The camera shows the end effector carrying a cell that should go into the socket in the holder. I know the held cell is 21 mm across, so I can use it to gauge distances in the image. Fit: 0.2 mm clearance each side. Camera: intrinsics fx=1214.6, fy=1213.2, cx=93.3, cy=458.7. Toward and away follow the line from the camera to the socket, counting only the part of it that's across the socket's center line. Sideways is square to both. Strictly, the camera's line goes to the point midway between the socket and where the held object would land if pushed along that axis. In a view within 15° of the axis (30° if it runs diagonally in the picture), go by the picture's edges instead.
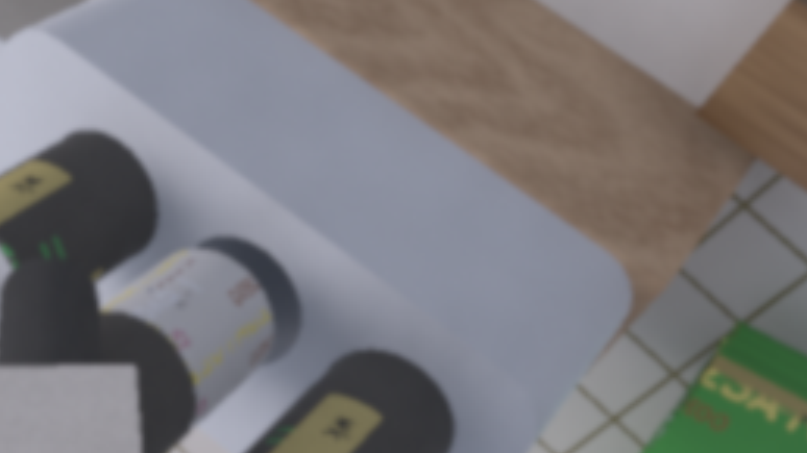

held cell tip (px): x=209, y=315
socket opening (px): x=238, y=302
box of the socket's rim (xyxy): [179, 235, 301, 364]
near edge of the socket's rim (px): x=282, y=266
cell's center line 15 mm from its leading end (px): x=157, y=358
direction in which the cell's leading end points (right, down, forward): [0.55, -0.48, 0.69]
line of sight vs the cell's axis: 38°
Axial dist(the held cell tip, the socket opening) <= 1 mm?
no
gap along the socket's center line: 7.3 mm
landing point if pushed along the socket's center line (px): x=235, y=294
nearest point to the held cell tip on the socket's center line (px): x=213, y=323
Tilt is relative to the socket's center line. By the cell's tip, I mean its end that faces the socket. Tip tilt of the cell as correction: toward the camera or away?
As correction, the tip should be tilted 5° toward the camera.
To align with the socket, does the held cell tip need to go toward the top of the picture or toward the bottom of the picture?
down
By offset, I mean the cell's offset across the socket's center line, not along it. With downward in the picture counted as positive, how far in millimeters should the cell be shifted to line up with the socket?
+1.2 mm
